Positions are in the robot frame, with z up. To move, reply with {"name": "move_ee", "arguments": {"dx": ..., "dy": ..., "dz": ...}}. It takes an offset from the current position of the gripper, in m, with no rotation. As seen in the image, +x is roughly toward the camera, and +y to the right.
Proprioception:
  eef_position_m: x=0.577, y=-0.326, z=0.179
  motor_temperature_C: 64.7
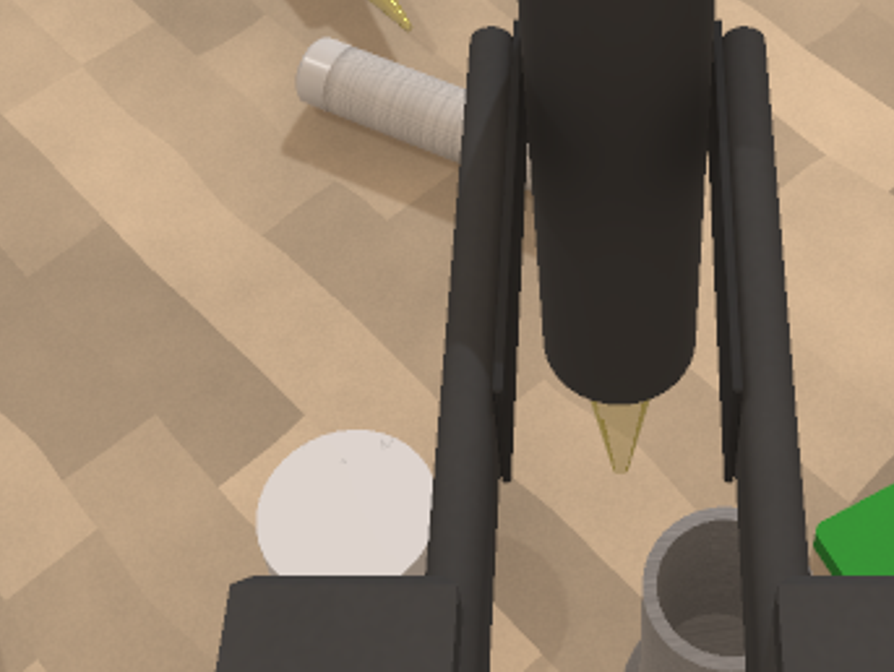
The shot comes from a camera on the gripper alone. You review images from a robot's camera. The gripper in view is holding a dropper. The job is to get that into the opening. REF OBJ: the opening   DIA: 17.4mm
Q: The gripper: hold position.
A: {"name": "move_ee", "arguments": {"dx": 0.000, "dy": 0.000, "dz": 0.000}}
